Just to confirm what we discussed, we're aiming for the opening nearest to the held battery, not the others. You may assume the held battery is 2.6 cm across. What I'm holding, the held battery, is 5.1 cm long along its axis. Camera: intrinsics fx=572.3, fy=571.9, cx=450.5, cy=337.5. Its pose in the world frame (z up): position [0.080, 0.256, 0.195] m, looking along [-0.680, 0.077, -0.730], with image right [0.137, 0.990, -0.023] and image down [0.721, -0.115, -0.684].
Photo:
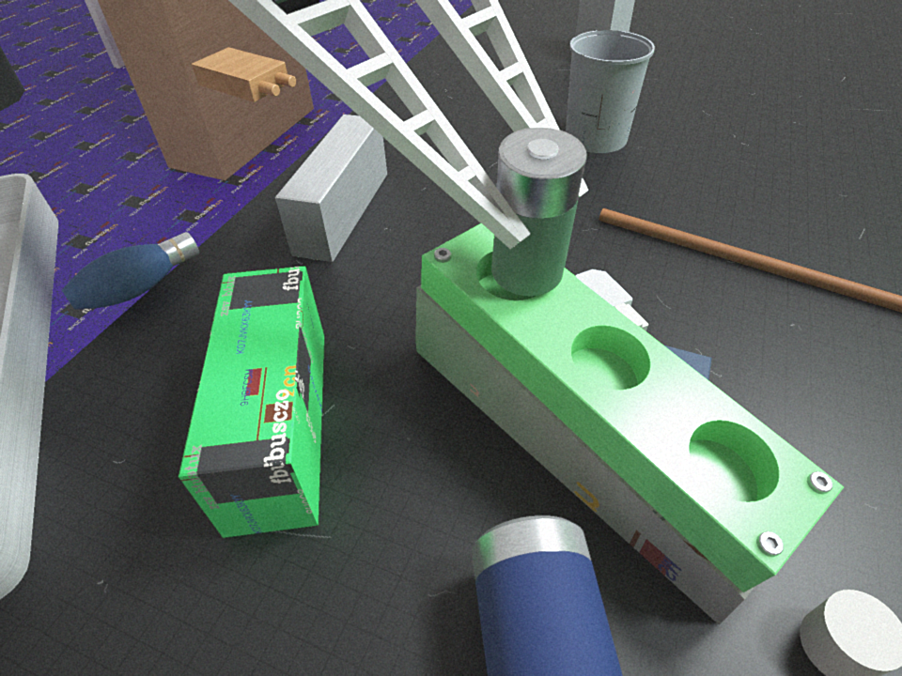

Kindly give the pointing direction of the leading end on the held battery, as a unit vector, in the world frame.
[-0.09, 0.00, -1.00]
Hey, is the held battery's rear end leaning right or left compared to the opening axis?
Left
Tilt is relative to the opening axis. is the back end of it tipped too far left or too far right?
left
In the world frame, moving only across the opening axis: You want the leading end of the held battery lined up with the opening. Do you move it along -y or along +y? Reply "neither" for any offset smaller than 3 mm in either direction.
-y
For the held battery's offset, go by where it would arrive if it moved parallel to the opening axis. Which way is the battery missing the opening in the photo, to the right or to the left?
It's missing it to the right.
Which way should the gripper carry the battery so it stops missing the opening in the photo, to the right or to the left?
It should carry it to the left.
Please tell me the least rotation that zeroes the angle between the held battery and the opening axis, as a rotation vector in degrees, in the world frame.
[-4, 1, 0]
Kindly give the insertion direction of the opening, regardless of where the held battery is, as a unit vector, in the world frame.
[-0.11, -0.07, -0.99]
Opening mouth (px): x=511, y=273
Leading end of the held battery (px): x=527, y=270
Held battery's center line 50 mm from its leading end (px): x=542, y=150
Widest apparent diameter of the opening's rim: 72 px
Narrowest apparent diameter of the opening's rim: 51 px
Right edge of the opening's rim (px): x=547, y=281
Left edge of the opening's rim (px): x=476, y=266
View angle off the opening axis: 45 deg
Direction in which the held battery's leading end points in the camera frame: [0.01, 0.62, 0.79]
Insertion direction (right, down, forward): [-0.06, 0.61, 0.79]
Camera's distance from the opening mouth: 21.3 cm
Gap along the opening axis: 2.5 mm
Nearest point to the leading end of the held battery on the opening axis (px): x=512, y=268
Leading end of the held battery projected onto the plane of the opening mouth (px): x=526, y=275
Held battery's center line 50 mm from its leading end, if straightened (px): x=555, y=151
